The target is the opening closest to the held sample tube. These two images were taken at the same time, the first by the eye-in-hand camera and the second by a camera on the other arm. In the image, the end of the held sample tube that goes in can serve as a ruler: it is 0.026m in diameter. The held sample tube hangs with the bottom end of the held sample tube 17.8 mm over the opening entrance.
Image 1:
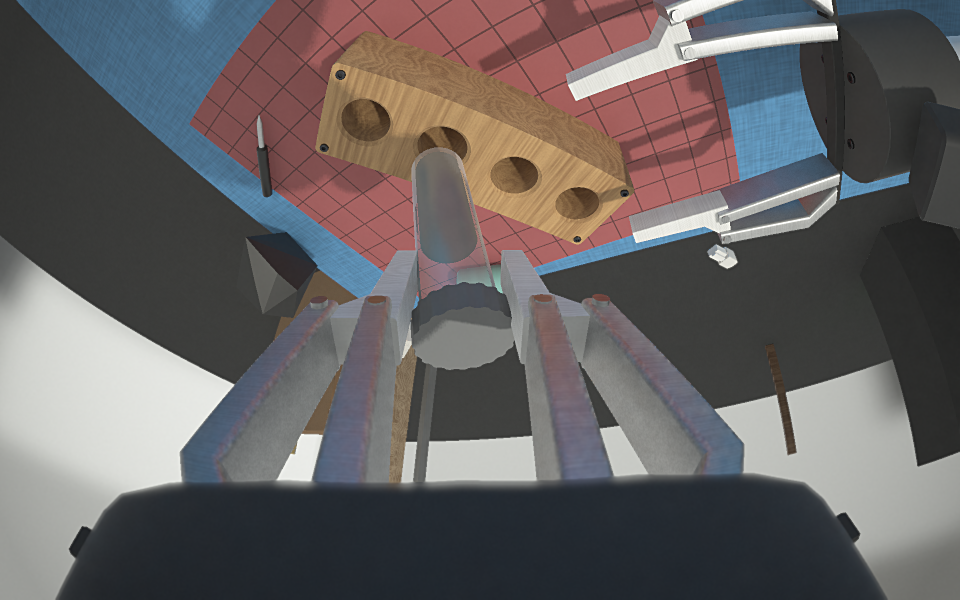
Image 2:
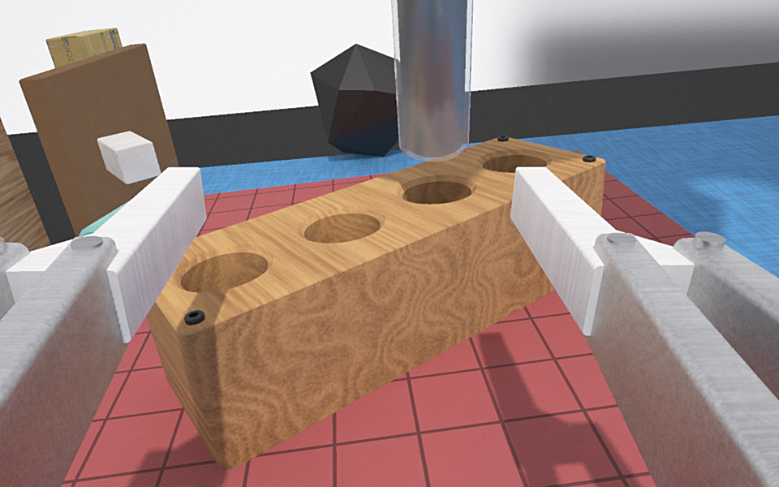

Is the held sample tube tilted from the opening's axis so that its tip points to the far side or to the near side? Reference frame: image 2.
Far side
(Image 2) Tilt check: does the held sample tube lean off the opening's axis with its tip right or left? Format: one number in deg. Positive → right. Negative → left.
-2
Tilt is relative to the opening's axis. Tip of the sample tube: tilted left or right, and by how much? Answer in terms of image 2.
Left by 2°
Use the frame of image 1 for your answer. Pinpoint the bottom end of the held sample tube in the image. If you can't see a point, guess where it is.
(437, 169)
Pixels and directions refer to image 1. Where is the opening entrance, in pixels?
(441, 149)
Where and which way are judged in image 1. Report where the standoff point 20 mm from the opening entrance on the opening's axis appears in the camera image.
(436, 172)
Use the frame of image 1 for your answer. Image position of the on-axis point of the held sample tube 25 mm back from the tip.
(441, 196)
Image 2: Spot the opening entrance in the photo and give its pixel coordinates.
(436, 188)
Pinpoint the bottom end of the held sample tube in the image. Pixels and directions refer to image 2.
(433, 144)
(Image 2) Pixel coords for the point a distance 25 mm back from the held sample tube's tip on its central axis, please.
(433, 82)
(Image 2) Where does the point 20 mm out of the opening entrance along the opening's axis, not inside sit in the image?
(433, 138)
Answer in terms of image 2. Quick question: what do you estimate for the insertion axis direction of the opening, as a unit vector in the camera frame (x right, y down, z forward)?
[0.09, 0.89, 0.44]
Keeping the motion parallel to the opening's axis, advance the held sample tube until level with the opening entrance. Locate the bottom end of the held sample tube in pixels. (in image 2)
(436, 188)
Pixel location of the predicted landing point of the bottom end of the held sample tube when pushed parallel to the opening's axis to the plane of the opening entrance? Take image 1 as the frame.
(441, 149)
